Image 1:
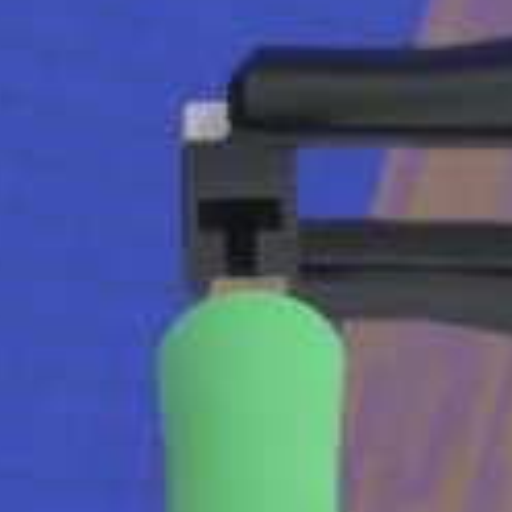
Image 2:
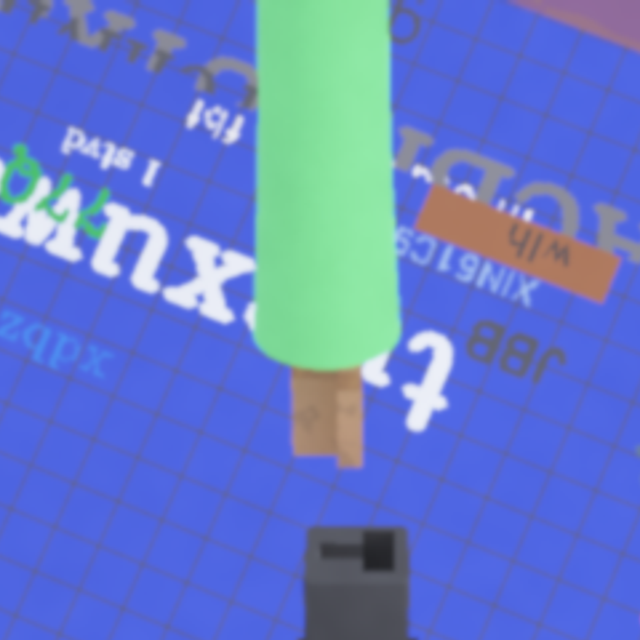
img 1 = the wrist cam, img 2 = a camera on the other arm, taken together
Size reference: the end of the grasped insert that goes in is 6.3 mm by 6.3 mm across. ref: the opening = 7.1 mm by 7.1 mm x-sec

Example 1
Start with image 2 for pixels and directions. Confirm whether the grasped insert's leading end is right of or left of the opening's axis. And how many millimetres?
Left, 3 mm
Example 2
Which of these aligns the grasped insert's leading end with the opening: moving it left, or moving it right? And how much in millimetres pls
Right, 3 mm
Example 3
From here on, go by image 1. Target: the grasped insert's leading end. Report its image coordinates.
[249, 312]
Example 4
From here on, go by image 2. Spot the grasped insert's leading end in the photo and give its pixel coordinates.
[328, 451]
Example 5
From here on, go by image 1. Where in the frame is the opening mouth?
[240, 238]
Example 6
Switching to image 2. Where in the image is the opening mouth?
[357, 550]
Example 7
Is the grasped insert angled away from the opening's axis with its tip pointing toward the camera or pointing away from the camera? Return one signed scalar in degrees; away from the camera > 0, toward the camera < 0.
-1
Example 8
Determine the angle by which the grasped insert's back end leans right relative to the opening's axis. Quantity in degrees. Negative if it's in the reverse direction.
0
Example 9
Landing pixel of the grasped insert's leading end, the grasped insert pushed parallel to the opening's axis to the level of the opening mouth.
[329, 554]
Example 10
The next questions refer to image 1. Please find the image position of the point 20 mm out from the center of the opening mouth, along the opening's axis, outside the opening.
[243, 322]
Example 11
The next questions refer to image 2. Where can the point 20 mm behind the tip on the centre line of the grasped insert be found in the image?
[325, 243]
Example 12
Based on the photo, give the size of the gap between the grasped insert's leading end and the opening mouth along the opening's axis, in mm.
11 mm
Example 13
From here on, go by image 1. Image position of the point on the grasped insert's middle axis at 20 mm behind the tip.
[250, 406]
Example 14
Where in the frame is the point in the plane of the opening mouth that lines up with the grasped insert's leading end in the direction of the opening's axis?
[248, 266]
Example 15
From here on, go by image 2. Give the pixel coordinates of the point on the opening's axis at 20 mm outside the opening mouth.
[356, 359]
